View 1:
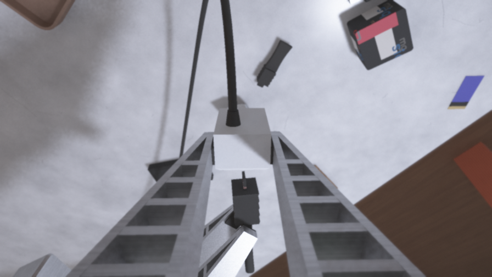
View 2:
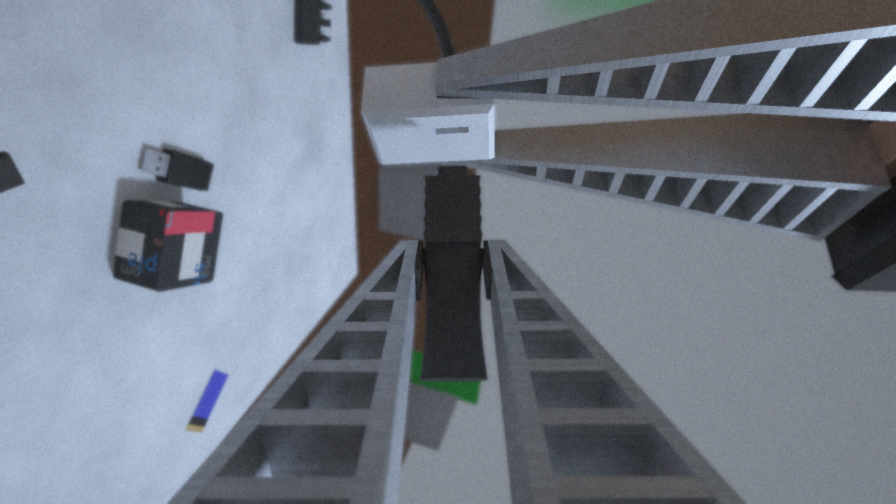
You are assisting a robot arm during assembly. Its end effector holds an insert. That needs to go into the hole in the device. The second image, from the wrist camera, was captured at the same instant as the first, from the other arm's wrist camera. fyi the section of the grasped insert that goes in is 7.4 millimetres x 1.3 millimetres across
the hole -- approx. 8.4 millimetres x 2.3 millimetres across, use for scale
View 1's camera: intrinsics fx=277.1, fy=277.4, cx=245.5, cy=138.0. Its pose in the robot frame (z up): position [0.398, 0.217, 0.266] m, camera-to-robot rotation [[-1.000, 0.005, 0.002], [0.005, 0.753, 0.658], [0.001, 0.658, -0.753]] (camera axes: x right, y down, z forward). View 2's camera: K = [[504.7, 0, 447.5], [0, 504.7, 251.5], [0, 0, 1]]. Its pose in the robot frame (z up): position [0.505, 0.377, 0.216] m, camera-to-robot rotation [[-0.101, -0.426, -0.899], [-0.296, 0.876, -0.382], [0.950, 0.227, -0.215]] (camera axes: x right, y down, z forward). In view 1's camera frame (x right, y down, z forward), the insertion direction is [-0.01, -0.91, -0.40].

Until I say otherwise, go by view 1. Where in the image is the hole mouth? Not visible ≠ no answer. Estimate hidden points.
(234, 159)

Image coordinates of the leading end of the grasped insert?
(243, 174)

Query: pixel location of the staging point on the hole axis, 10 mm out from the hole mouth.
(234, 178)

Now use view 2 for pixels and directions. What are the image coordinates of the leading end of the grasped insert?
(452, 166)

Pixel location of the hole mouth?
(451, 130)

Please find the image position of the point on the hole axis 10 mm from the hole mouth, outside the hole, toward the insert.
(452, 163)

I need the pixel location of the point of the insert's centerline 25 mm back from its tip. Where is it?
(453, 258)

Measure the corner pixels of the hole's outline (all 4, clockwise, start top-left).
(434, 128), (468, 126), (468, 132), (435, 134)

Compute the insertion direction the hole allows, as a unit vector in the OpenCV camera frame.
[0.00, -0.90, 0.43]

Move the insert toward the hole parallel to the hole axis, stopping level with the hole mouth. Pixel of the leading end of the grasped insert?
(452, 140)

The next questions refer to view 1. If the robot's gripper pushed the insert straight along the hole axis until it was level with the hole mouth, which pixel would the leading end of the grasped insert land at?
(243, 158)

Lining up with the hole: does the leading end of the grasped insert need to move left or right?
Left

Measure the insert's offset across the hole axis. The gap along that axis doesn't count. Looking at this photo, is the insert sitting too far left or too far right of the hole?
It's sitting too far right.

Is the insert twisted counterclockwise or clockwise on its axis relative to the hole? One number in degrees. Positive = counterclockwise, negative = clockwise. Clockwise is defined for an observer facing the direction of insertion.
-4

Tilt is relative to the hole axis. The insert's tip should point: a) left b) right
b

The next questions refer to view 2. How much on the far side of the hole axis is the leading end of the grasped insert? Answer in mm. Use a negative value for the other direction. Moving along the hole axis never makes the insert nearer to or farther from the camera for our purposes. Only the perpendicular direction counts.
4.1

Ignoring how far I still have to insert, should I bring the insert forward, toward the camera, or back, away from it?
I should bring it forward.
